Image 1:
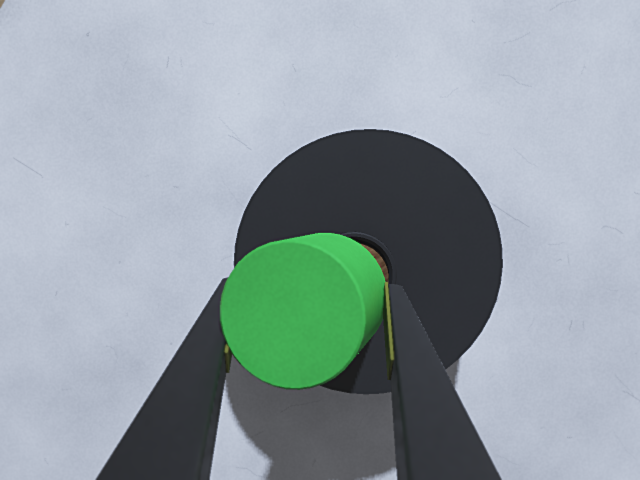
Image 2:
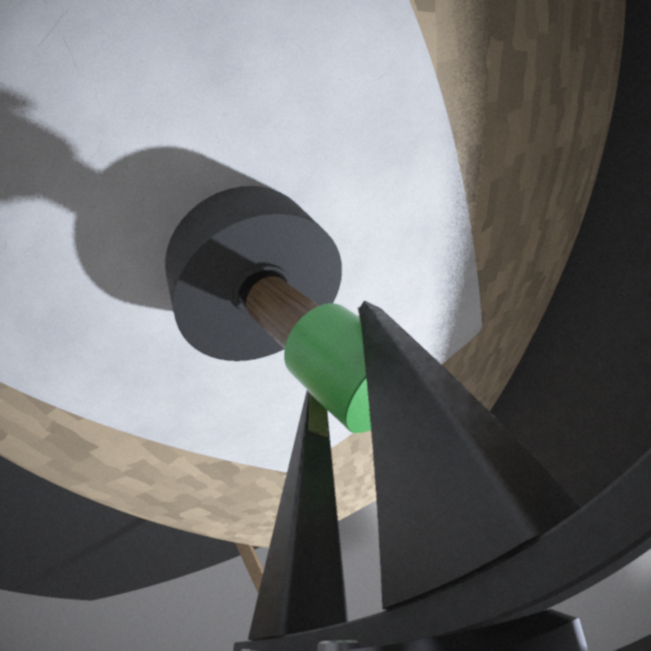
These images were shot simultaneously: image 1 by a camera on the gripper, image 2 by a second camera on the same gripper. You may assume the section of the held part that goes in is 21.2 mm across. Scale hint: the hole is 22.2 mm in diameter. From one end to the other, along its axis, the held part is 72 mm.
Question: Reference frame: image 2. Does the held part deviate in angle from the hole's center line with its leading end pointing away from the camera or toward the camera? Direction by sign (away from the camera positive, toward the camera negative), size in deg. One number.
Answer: 6
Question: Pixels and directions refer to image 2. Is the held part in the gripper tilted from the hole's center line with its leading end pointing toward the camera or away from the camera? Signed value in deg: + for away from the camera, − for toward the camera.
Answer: 6
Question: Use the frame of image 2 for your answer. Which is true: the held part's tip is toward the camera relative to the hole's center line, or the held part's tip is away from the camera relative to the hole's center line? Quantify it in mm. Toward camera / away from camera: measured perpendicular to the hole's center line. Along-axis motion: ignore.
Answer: Away, 0.1 mm
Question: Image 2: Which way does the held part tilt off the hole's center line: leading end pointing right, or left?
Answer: Left
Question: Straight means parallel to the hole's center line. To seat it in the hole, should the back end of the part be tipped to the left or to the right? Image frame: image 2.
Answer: left
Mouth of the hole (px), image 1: [353, 275]
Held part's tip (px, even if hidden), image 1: [354, 277]
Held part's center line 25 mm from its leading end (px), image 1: [337, 287]
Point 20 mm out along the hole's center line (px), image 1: [357, 288]
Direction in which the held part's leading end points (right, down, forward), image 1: [0.23, -0.05, 0.97]
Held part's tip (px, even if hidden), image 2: [267, 298]
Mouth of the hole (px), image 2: [262, 291]
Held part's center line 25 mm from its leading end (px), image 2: [298, 323]
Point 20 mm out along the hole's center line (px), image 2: [279, 320]
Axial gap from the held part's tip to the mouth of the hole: 4.9 mm
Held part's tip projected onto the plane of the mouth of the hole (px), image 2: [263, 291]
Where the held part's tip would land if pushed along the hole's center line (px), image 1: [353, 274]
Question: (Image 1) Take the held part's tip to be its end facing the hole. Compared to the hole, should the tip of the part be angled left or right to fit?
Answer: Left.
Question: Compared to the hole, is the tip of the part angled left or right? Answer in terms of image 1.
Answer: Right.
